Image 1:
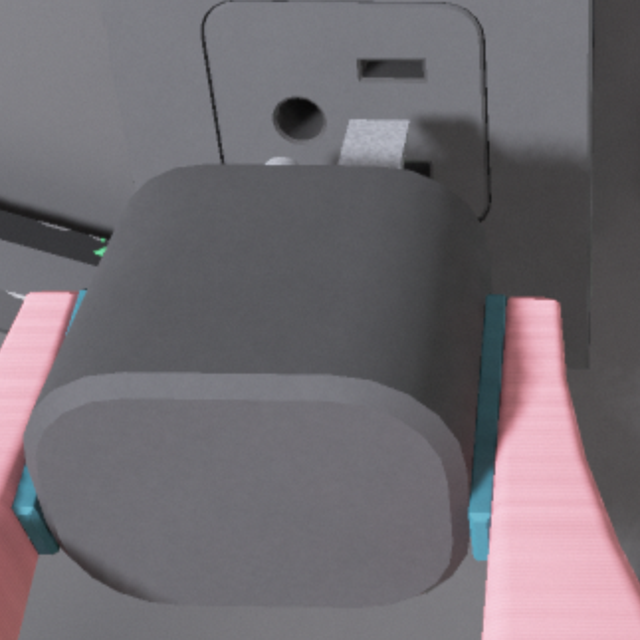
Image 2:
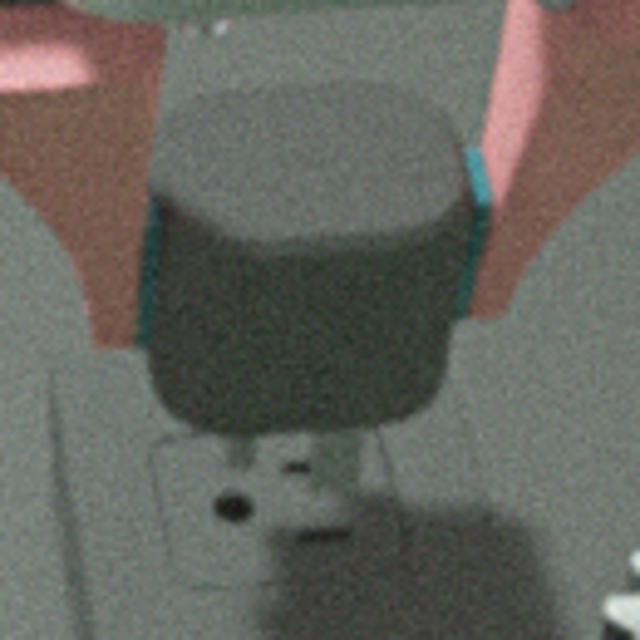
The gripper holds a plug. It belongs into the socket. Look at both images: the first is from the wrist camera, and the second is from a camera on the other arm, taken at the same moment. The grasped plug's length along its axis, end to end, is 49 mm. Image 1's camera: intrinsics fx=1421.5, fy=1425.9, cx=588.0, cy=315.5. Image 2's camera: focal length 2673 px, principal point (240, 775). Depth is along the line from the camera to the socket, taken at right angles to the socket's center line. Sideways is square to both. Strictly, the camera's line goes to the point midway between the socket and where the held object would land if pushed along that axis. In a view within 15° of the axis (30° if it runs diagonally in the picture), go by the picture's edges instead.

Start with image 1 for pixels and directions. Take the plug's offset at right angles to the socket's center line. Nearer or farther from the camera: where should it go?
nearer

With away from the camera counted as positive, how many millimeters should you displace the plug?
-1.3 mm

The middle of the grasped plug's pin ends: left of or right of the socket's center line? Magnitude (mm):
0.5 mm right

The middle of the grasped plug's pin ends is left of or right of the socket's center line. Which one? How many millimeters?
0.5 mm right

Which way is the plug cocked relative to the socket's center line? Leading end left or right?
left

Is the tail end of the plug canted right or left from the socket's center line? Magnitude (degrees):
2 deg right

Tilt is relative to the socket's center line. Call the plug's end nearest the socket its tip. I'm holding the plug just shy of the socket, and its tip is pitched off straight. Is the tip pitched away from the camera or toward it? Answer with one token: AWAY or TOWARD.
TOWARD

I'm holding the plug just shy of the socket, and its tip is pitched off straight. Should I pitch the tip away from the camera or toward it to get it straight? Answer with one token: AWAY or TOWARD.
AWAY

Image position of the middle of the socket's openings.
(351, 121)

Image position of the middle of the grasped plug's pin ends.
(338, 173)

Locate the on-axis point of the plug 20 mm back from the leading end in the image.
(308, 287)

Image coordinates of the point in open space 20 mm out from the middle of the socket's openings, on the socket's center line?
(321, 211)

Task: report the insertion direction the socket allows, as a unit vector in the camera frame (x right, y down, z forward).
[0.01, -0.57, 0.82]

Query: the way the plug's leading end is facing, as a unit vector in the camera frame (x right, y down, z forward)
[0.01, -0.64, 0.77]

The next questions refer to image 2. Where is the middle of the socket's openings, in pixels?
(279, 503)

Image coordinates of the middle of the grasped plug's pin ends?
(284, 455)

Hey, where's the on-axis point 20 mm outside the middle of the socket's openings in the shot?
(286, 387)

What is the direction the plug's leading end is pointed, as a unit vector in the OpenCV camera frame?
[-0.04, 0.58, 0.81]

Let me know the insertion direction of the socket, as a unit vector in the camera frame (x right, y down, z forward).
[-0.03, 0.64, 0.77]

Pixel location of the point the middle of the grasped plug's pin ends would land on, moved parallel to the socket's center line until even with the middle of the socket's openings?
(281, 510)

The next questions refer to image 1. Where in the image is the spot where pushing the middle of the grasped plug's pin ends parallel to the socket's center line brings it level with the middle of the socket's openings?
(352, 132)
